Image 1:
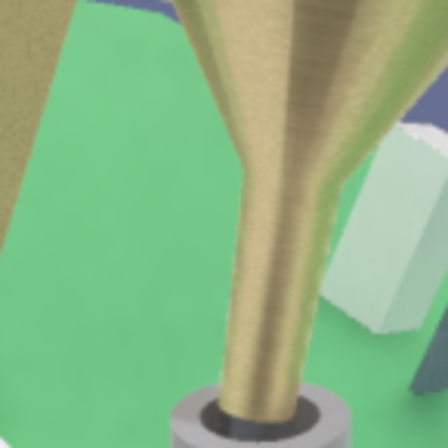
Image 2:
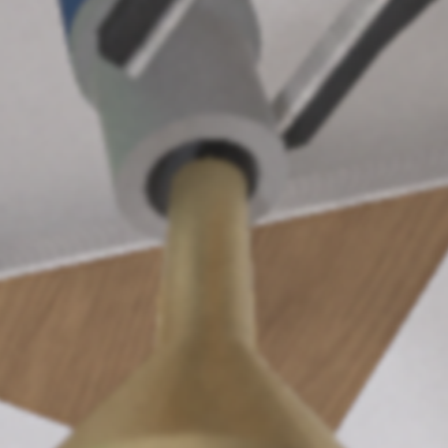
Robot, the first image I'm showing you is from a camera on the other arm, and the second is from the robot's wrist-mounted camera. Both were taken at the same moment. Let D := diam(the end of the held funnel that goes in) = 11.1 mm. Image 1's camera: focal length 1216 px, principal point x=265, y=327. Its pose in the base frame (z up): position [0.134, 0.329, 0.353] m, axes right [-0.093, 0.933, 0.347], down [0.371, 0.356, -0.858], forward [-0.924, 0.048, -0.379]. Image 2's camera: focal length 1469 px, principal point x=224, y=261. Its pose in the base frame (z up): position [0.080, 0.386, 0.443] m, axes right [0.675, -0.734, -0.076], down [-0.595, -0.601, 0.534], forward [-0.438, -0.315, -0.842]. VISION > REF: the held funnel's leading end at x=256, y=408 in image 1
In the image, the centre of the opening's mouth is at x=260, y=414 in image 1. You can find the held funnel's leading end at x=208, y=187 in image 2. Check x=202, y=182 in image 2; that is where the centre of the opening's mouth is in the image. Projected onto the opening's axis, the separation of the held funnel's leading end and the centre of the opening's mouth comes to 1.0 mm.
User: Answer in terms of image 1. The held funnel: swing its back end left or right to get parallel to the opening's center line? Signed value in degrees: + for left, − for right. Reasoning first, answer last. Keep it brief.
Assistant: Tip at x=256, y=408
30 mm back along its center line: x=297, y=150
If it were straight, that would be at x=251, y=153
The difference has a component of 46.5 px right
At about 9.27 px/mm, that's 46.5 / 9.27 = 5.0 mm
Its back end leans asin(5.0 / 30) = 10° that way, so its tip points left
Answer: 10
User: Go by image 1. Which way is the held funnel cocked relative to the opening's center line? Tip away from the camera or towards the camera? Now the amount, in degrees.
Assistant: Towards, 7°
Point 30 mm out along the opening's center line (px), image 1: x=255, y=161
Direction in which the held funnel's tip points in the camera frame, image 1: [-0.15, 0.96, 0.25]
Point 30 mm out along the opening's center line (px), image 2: x=255, y=376
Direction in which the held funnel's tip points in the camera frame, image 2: [0.01, -0.72, 0.69]
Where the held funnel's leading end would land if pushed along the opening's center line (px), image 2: x=207, y=181
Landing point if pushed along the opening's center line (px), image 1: x=256, y=416
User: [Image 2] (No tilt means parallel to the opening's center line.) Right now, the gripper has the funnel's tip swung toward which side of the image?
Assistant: Right
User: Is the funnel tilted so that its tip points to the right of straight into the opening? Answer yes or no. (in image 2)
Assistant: yes
